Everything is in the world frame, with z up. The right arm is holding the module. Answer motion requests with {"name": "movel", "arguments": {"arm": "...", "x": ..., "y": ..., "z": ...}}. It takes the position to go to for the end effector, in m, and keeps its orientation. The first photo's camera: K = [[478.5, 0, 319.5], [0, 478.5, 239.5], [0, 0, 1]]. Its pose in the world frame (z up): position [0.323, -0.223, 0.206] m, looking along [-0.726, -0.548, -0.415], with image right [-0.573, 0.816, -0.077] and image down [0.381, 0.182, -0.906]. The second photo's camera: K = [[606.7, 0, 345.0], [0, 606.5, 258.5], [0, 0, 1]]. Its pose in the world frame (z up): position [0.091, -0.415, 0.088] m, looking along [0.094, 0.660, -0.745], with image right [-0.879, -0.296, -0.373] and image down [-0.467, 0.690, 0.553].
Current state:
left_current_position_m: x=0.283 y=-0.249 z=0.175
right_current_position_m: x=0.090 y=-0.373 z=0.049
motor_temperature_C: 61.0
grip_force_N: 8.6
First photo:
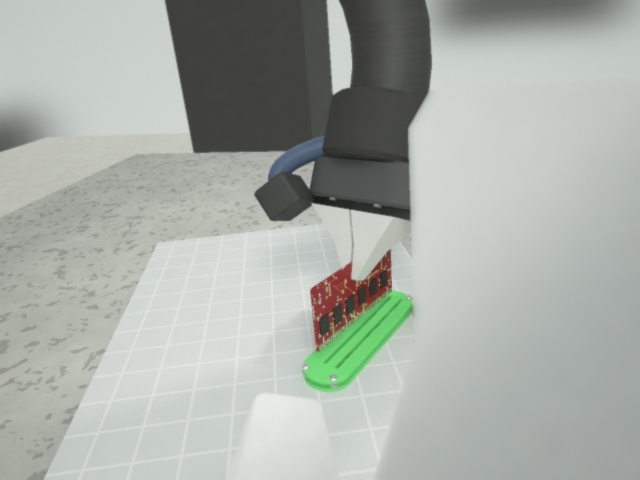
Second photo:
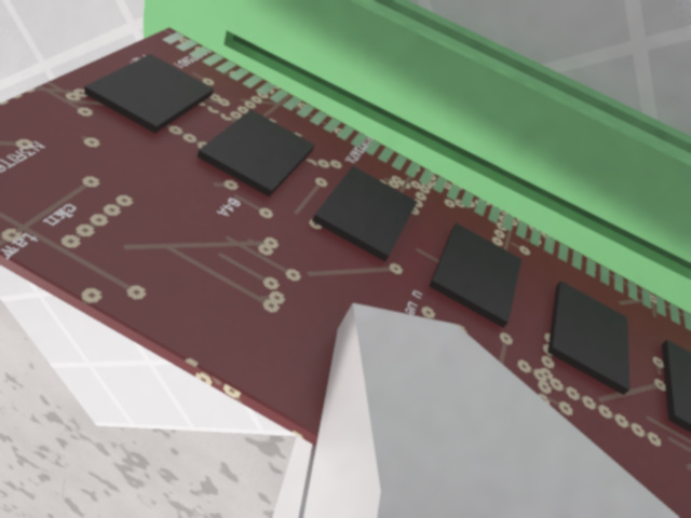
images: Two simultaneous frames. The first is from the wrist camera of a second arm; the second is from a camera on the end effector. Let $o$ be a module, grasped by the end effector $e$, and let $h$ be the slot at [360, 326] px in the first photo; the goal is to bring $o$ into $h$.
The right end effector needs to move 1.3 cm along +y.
{"name": "movel", "arguments": {"arm": "right", "x": 0.090, "y": -0.360, "z": 0.049}}
